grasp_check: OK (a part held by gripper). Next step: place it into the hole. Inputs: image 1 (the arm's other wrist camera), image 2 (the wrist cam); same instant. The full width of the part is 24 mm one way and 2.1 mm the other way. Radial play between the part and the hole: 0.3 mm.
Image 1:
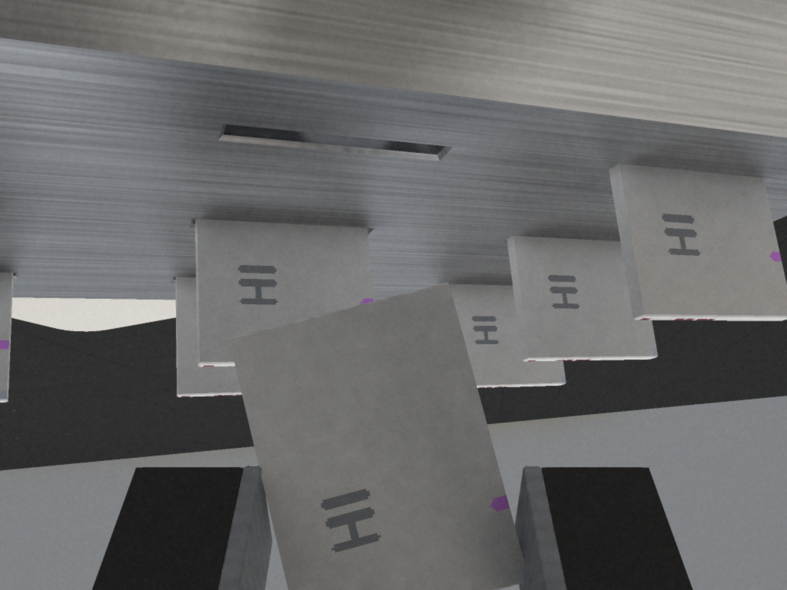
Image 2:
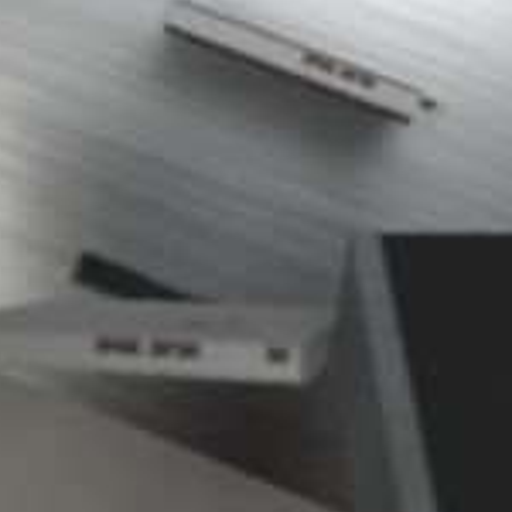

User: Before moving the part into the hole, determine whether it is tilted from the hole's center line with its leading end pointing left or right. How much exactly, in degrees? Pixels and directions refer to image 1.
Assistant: Left, 10 deg
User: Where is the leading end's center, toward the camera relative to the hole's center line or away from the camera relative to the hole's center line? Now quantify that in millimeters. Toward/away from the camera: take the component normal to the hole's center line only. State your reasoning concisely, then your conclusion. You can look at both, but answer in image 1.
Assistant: Leading end at (339, 310), hole at (339, 143)
Gap along the axis ≈ 17.7 mm
Pushed straight in, it lands at (329, 159)
Its miss has a component of 14.7 px away from the camera
Scale that way ≈ 4.02 px/mm
Offset = 14.7 / 4.02 = 3.7 mm
So: Away, 3.7 mm
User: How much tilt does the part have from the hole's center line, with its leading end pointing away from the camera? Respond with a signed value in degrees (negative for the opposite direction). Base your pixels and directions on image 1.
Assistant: -7
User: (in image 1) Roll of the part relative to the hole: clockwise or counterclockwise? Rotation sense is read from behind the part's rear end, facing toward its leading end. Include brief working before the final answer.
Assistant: Across its leading end, its midline runs from (230, 338) to (447, 283)
Matched to the hole, that would run from (230, 333) to (437, 290)
So it's rolled about 21° counterclockwise
So: Counterclockwise
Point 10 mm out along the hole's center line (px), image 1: (346, 230)
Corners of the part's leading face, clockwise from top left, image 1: (228, 338), (448, 281), (446, 284), (232, 339)
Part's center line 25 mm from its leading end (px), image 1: (398, 542)
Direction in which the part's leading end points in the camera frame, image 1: [-0.25, -0.96, 0.11]
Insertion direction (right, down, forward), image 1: [-0.08, -0.97, 0.25]
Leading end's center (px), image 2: (204, 316)
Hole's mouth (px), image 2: (195, 315)
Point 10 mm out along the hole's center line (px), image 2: (191, 338)
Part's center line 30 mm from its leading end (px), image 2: (104, 349)
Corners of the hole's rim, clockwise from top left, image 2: (82, 254), (320, 350), (310, 377), (73, 280)
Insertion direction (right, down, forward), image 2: [0.08, 0.07, 0.99]
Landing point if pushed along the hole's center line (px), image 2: (209, 277)
